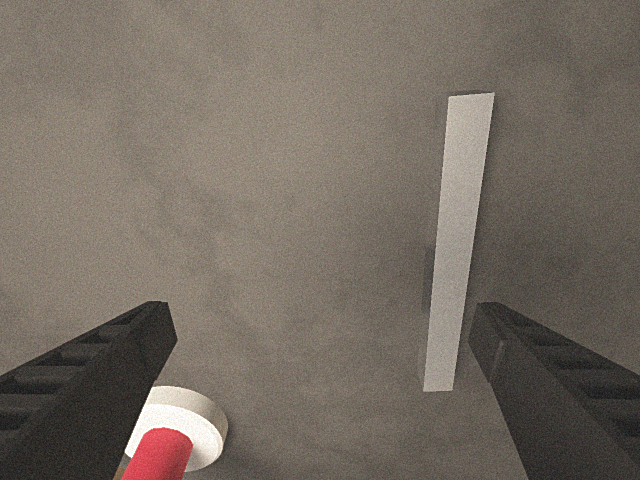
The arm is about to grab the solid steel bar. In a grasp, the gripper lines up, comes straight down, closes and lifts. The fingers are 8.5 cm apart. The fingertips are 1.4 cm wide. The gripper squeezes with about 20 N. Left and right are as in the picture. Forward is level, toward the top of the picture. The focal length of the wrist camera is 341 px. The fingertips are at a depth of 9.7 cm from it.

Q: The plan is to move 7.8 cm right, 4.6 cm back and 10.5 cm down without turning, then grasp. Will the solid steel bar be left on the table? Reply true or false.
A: false
